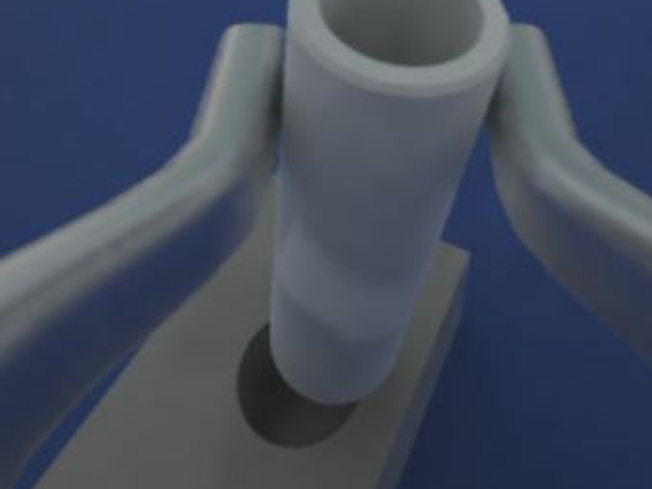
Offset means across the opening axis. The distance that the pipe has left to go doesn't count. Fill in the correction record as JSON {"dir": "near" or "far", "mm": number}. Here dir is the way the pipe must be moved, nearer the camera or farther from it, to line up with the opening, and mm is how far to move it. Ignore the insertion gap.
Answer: {"dir": "near", "mm": 0.7}

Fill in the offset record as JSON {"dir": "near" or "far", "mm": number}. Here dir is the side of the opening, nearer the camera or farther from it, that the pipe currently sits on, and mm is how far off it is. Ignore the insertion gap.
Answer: {"dir": "far", "mm": 0.7}

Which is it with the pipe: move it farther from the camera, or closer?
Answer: Move it closer to the camera, 0.7 mm.

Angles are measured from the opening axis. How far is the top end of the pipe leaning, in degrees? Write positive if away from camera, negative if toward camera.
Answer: -5°

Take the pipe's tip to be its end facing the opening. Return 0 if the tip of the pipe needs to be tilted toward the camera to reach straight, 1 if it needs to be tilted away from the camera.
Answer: 0

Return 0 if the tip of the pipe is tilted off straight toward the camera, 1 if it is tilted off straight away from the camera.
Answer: 1

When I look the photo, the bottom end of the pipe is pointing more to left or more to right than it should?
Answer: left

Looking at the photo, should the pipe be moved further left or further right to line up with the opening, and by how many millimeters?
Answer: Further left, 6.9 mm

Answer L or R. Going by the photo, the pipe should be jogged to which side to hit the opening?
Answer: L

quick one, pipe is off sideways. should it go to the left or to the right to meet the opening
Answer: to the left
